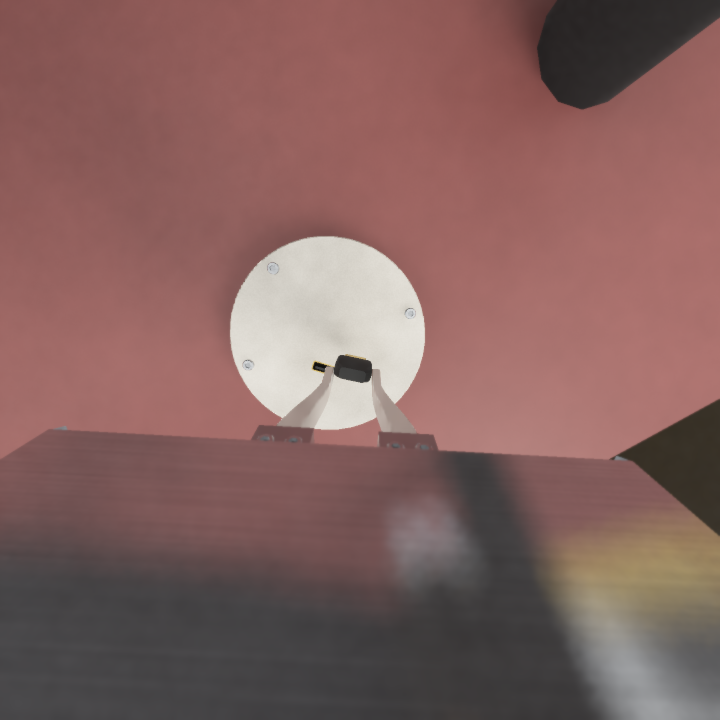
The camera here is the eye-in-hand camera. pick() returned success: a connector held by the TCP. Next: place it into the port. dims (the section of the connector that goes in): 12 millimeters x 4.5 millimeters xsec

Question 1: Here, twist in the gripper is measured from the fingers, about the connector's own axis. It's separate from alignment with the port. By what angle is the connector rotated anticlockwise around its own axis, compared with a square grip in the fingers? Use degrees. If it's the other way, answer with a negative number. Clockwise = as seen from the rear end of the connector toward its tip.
-9
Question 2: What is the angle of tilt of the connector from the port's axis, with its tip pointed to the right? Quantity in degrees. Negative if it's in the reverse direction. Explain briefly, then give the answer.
Tip at [354, 359]
20 mm back along its center line: [353, 369]
If it were straight, that would be at [356, 367]
The difference has a component of 3.1 px to the left
At about 1.97 px/mm, that's 3.1 / 1.97 = 1.6 mm
Its rear end leans asin(1.6 / 20) = 5° that way, so its tip points to the right
So: 5
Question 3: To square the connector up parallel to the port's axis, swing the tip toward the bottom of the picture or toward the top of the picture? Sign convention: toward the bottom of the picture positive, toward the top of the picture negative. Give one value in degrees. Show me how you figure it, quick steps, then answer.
Tip at [354, 359]
20 mm back along its center line: [353, 369]
If it were straight, that would be at [356, 367]
The difference has a component of 2.2 px toward the bottom of the picture
At about 1.93 px/mm, that's 2.2 / 1.93 = 1.1 mm
Its rear end leans asin(1.1 / 20) = 3° that way, so its tip points toward the top of the picture
So: 3
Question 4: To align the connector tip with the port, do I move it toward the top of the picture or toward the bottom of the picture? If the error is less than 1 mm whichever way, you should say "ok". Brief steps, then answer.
Tip at [354, 359], port at [323, 368]
Gap along the axis ≈ 9.6 mm
Pushed straight in, it lands at [354, 356]
Its miss has a component of 11.5 px toward the top of the picture
Scale that way ≈ 1.61 px/mm
Offset = 11.5 / 1.61 = 7.1 mm
So: down
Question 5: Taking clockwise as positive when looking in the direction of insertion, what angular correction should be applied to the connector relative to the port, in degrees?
6°
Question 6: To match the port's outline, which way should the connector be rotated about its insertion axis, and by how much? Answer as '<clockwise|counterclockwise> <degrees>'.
clockwise 6
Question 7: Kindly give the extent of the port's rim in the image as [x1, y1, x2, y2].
[312, 361, 334, 375]
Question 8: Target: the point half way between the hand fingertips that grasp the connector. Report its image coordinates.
[353, 371]
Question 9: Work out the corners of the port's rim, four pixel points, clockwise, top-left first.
[314, 361], [334, 367], [332, 375], [312, 369]
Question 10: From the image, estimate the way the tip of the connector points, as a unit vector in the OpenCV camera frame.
[0.03, -0.25, 0.97]
